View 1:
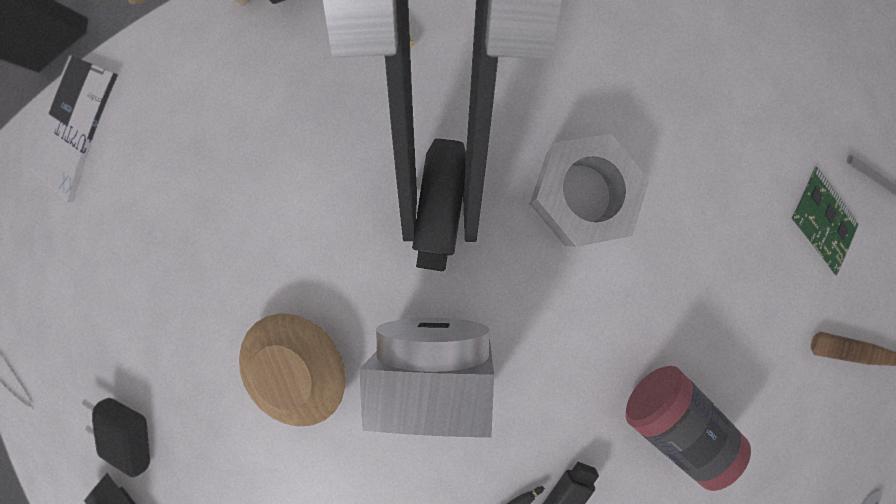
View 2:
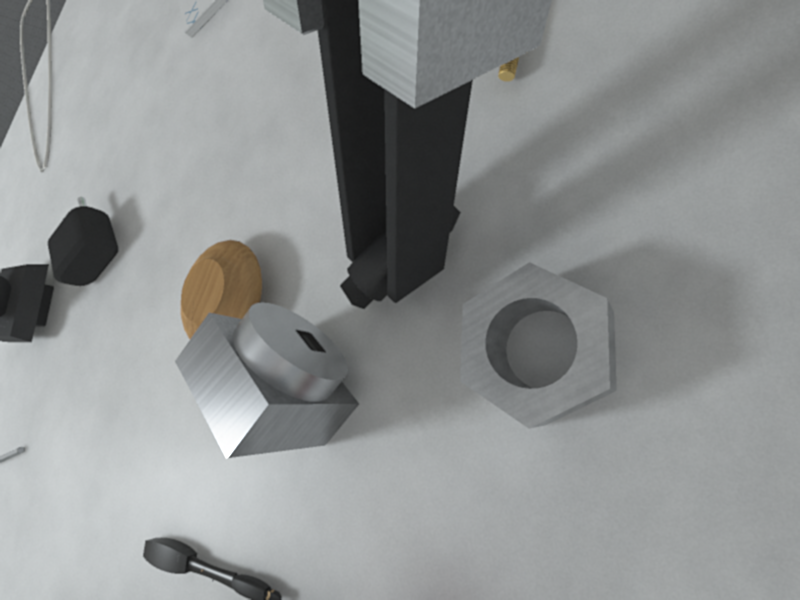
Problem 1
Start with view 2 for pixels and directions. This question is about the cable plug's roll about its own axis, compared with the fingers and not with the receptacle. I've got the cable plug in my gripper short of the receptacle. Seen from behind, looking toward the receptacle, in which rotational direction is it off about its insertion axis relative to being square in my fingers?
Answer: Clockwise
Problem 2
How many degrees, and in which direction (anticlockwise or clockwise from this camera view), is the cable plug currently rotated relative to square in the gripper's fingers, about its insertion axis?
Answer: 8°, clockwise
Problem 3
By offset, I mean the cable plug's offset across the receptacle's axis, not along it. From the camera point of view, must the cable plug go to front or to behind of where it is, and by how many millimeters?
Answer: To front, 6.0 mm
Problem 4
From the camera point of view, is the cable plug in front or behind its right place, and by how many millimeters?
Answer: Behind, 6.0 mm
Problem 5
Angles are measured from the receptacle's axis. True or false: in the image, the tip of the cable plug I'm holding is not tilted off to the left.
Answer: False
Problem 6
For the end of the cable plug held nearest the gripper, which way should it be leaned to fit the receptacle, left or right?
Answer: left
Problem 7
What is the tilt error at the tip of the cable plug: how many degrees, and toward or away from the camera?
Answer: 5° away from the camera
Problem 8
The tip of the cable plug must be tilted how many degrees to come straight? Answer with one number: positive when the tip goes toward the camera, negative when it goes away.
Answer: +5°
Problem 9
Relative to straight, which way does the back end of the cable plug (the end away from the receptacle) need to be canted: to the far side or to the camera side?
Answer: Far side
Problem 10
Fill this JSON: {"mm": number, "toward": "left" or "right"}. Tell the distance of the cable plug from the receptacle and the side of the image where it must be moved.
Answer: {"mm": 2.1, "toward": "left"}
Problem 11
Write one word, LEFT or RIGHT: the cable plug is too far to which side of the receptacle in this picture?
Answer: RIGHT
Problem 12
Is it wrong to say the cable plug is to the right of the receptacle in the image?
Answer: No
